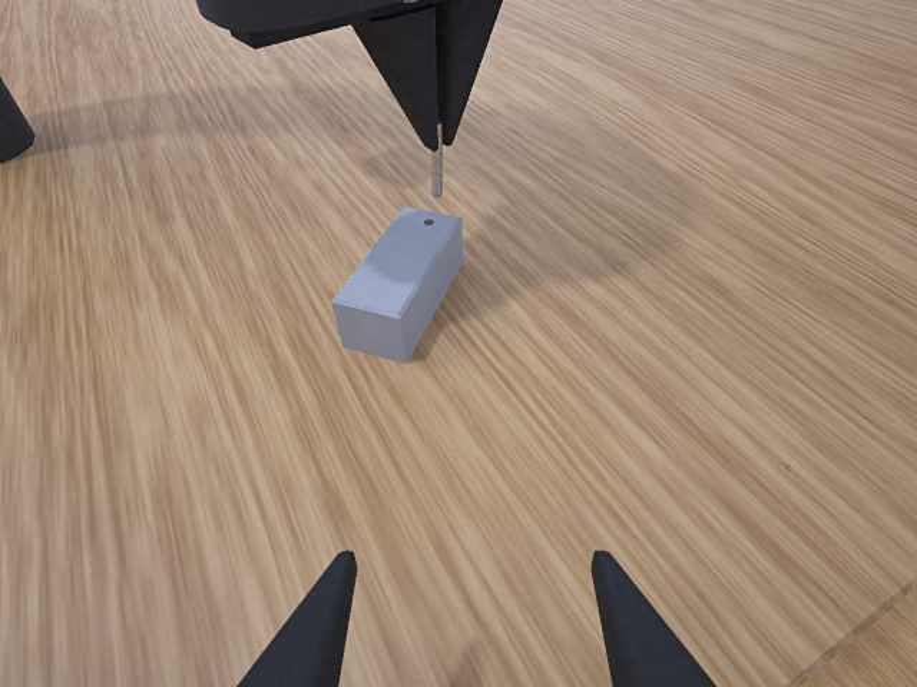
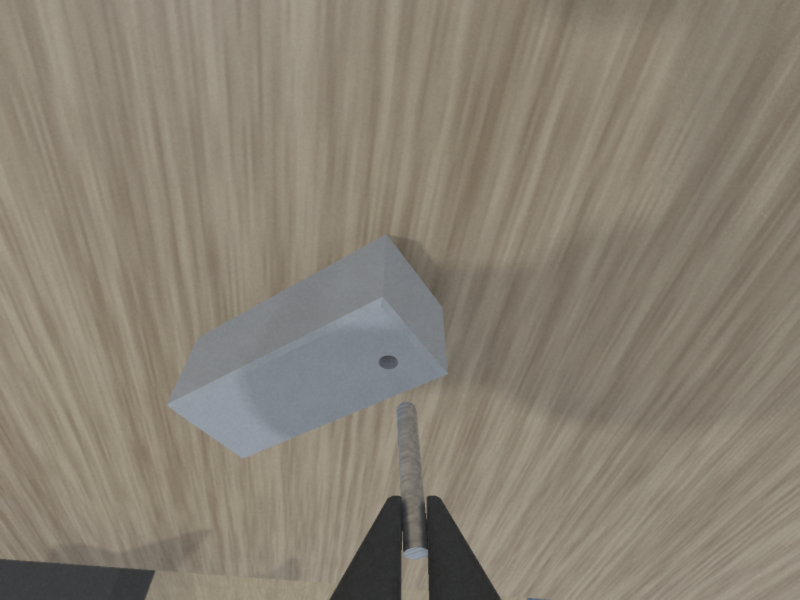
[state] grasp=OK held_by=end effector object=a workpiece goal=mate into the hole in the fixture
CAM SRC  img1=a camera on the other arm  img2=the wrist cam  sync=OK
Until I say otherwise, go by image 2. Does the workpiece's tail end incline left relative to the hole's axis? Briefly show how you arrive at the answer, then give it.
Tip at x=406, y=403
30 mm back along its center line: x=416, y=551
If it were straight, that would be at x=405, y=551
The difference has a component of 10.3 px right
At about 6.22 px/mm, that's 10.3 / 6.22 = 1.7 mm
Its tail end leans asin(1.7 / 30) = 3° that way, so its tip points left
=> no
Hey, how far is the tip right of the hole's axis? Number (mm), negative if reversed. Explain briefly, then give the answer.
Tip at x=406, y=403, hole at x=388, y=362
Gap along the axis ≈ 10.6 mm
Pushed straight in, it lands at x=406, y=366
Its miss has a component of 17.9 px right
Scale that way ≈ 4.49 px/mm
Offset = 17.9 / 4.49 = 4.0 mm
=> 4.0
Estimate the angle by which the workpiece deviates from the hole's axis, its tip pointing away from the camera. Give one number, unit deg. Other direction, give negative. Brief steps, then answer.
Tip at x=406, y=403
30 mm back along its center line: x=416, y=551
If it were straight, that would be at x=405, y=551
The difference has a component of 0.3 px toward the camera
At about 2.86 px/mm, that's 0.3 / 2.86 = 0.1 mm
Its tail end leans asin(0.1 / 30) = 0° that way
=> 0
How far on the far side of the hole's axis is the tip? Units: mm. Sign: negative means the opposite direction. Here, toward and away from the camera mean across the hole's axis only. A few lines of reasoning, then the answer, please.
Image 2: tip at x=406, y=403, hole at x=388, y=362
Image 1: tip at x=437, y=197, hole at x=428, y=222
Let g be the gap along the axis, d the offset away from image 2's camera, and s the offset to the right in image 2
s ≈ 4.0 mm
In image 2 it looks 8.4 mm out along the axis: 0.72 g + 0.69 d - 0.02 s = 8.4
In image 1 it looks 9.4 mm out along the axis: 0.83 g - 0.48 d + 0.3 s = 9.4
Solving: g = 10.6 mm, d = 1.2 mm
=> 1.2
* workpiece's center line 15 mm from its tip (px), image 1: x=437, y=162
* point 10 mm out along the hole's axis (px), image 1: x=427, y=201
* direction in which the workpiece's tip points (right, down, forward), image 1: [-0.02, 0.71, 0.71]
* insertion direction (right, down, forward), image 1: [0.02, 0.68, 0.73]
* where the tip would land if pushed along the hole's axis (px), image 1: x=438, y=220
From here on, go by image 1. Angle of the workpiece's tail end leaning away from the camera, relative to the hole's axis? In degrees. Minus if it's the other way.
2
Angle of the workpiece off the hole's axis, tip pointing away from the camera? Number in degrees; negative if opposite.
-2
